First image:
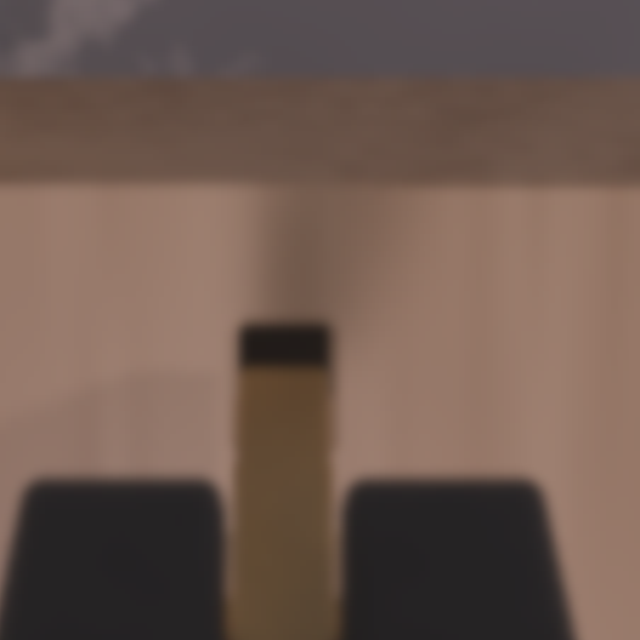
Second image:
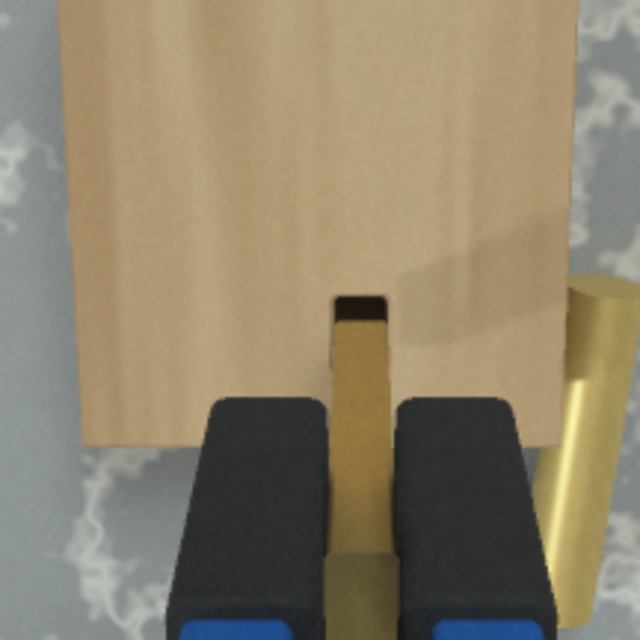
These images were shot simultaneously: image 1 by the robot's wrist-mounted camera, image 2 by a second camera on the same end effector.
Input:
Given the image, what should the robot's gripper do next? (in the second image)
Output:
It's lined up and straight, so guide it straight in.
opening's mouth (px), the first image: (284, 389)
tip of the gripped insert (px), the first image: (283, 432)
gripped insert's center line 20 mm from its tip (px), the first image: (283, 555)
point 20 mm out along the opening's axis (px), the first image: (284, 502)
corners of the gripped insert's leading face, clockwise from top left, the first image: (237, 368), (329, 368), (328, 495), (237, 495)
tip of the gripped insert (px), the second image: (361, 358)
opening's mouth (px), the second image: (360, 334)
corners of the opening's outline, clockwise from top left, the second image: (333, 297), (388, 297), (387, 371), (333, 371)
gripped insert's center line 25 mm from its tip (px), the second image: (361, 447)
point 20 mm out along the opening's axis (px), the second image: (360, 398)
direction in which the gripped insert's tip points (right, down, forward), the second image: [0.00, -0.34, 0.94]
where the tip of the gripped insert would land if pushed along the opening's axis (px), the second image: (361, 334)
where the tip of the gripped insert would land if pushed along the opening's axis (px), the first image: (283, 389)
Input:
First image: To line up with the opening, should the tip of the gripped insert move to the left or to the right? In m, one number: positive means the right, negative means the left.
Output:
0.000
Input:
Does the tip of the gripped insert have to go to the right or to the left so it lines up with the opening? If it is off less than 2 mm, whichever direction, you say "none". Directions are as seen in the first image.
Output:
none
